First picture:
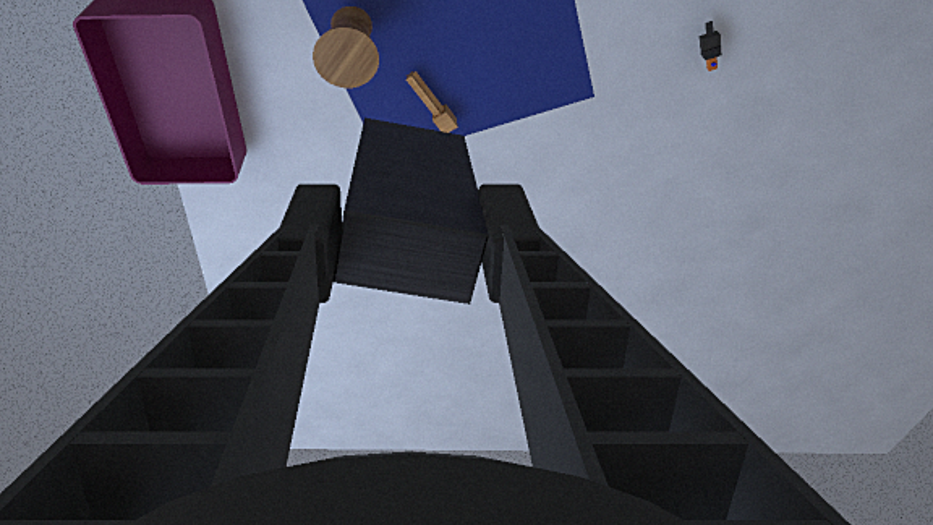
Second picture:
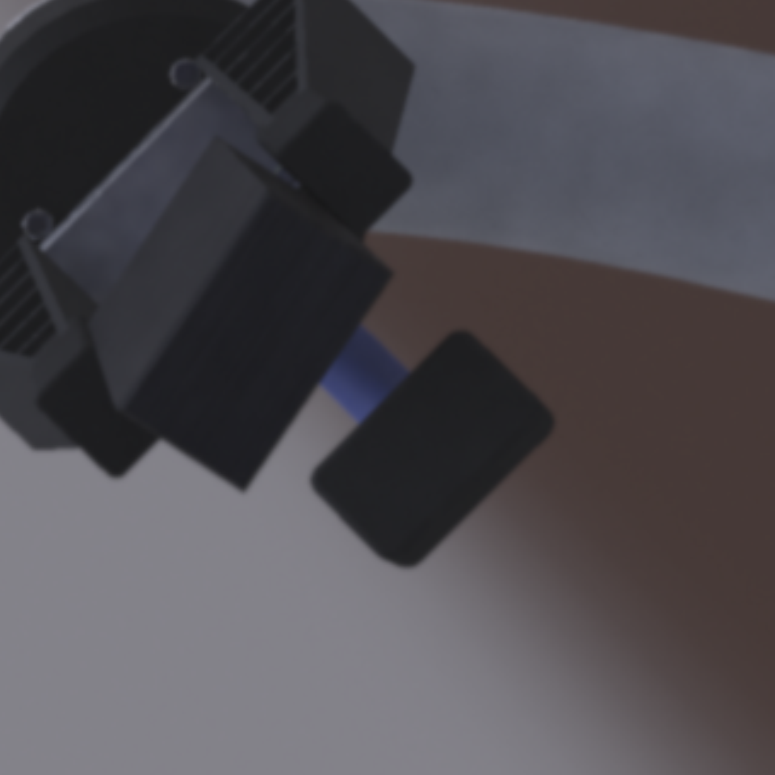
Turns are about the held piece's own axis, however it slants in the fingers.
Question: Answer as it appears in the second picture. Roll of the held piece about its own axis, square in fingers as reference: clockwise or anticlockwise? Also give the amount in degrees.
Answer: Anticlockwise, 11 deg
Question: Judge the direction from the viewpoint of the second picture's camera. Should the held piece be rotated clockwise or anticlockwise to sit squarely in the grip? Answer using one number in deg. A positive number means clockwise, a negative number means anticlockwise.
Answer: +11
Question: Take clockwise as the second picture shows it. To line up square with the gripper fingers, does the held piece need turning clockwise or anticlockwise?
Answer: Clockwise
